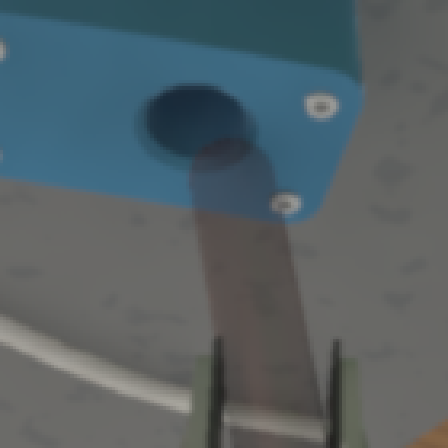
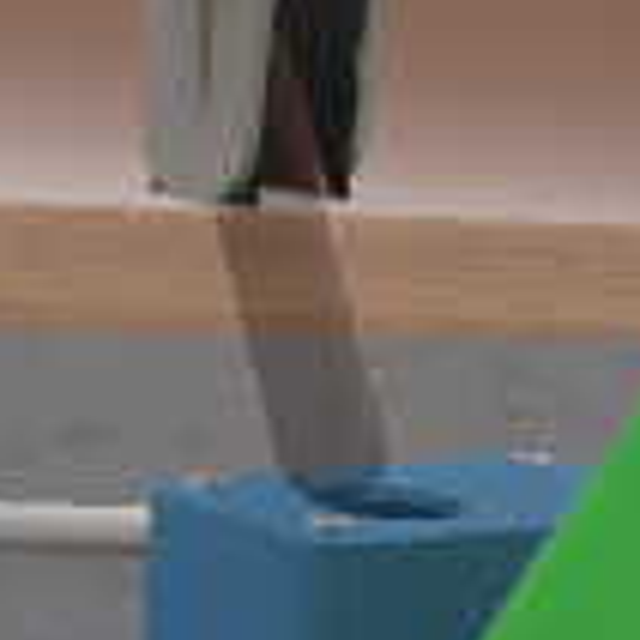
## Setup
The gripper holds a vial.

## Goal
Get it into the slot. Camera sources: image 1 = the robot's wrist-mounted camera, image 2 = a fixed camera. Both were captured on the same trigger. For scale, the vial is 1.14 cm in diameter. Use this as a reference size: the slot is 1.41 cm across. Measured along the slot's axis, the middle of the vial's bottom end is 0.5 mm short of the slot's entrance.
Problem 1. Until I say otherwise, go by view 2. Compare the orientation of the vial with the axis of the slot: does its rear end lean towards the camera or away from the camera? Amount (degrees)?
0.8° towards

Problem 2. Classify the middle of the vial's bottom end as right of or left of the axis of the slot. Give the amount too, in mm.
4.2 mm left

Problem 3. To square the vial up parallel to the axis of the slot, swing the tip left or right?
left

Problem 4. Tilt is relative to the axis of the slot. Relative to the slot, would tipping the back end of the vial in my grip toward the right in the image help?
Yes

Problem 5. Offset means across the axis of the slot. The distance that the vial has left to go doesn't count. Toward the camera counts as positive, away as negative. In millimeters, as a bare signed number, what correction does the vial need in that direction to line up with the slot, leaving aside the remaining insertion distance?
-1.7

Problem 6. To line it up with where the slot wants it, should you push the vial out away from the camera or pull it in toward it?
Push out
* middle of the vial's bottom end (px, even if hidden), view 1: [225, 144]
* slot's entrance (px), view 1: [195, 129]
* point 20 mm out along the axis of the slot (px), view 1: [184, 243]
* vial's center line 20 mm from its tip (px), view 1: [250, 277]
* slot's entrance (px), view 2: [386, 502]
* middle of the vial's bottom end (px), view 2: [344, 497]
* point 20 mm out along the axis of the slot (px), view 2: [402, 307]
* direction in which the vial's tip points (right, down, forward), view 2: [0.23, 0.95, 0.21]
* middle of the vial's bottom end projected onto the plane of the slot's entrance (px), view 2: [344, 502]
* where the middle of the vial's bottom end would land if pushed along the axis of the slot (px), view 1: [225, 142]

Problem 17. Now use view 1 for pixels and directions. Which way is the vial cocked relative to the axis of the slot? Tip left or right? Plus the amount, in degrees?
12.8° left

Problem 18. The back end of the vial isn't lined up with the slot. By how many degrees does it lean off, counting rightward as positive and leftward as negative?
+12.8°

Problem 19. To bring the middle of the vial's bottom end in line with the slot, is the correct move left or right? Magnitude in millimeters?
4.1 mm left
